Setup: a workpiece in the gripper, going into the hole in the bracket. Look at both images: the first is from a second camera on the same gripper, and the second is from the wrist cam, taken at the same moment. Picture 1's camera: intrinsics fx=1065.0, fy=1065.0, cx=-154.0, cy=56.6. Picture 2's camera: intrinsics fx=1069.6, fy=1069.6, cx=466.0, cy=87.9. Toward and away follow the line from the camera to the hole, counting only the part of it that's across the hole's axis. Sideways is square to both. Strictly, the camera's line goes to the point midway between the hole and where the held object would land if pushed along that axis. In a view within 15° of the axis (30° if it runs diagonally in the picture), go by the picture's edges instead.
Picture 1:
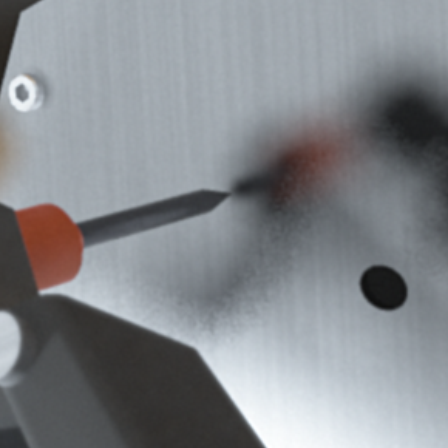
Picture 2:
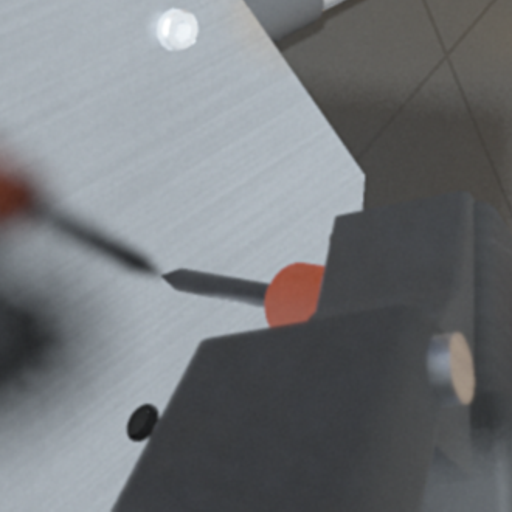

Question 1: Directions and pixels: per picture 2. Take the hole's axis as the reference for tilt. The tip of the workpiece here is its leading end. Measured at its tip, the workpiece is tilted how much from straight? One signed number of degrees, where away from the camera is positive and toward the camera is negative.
+10.1°
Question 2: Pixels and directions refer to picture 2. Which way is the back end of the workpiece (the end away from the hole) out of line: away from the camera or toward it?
Toward it
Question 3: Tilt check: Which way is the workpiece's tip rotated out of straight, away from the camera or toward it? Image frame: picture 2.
The tip is rotated 10.1° away from the camera.
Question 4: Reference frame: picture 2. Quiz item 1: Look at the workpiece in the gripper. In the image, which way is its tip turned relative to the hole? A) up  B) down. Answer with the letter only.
B
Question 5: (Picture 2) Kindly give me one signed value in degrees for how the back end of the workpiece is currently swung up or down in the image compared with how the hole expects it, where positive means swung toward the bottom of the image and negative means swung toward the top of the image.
-4.5°
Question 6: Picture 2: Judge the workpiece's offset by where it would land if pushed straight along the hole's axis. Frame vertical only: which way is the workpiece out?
Toward the top
